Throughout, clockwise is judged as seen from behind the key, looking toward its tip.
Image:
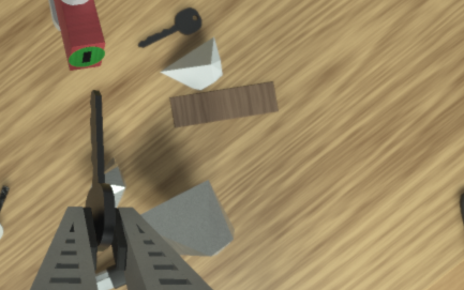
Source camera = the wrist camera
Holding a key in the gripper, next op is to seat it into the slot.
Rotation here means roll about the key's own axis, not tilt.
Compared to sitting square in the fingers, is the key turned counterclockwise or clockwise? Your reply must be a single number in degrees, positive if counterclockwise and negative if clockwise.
-13
